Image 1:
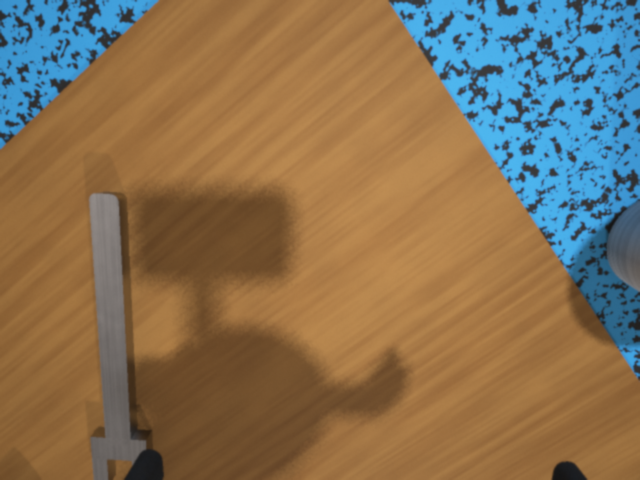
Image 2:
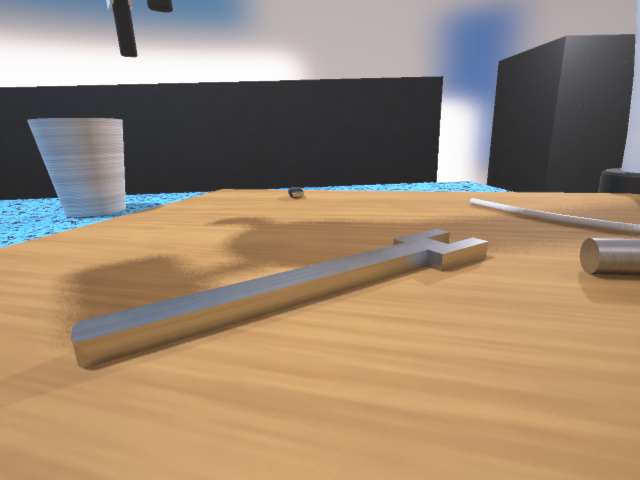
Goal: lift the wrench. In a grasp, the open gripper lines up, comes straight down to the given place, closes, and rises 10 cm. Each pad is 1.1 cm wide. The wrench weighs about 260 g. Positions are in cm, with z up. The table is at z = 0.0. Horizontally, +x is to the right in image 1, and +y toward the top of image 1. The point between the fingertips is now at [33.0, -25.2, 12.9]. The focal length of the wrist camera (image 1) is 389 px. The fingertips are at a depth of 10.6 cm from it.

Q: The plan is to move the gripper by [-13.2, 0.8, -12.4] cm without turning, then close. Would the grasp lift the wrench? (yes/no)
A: yes
